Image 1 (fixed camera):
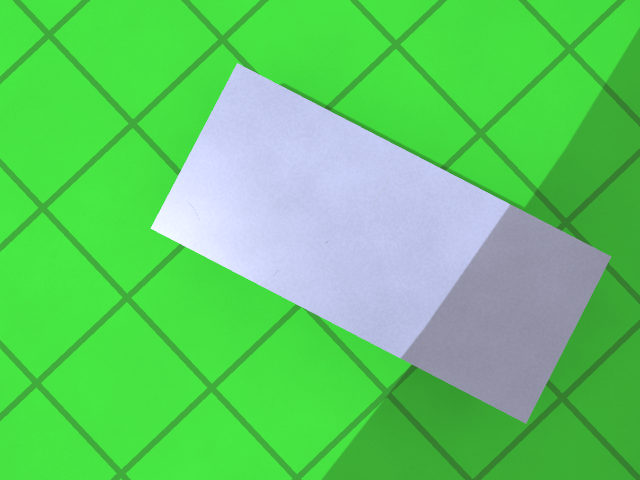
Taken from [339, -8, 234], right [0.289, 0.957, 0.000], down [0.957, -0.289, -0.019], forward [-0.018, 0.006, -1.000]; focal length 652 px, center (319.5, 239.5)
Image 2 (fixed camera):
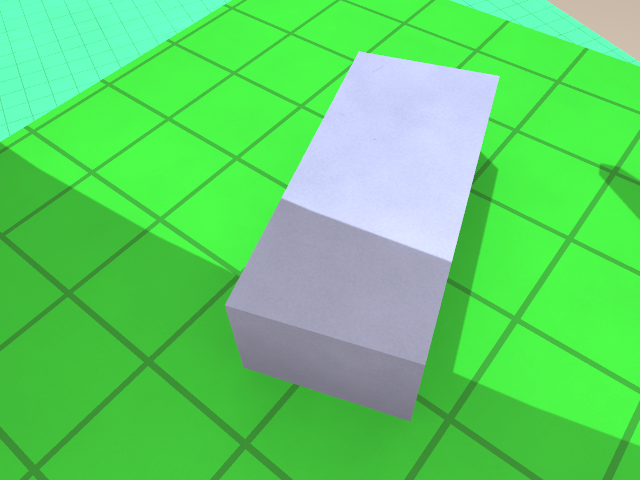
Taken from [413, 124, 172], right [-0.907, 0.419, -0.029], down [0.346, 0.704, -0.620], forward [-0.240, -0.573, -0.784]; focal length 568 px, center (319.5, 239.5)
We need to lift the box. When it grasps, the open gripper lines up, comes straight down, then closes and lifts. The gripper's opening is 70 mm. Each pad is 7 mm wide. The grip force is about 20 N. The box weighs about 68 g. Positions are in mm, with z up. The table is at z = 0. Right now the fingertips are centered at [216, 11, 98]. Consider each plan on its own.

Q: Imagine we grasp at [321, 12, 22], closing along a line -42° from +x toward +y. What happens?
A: A finger hits the box on the way in.

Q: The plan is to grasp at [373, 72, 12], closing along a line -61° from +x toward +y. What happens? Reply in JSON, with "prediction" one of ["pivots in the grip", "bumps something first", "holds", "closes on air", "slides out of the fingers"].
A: {"prediction": "bumps something first"}
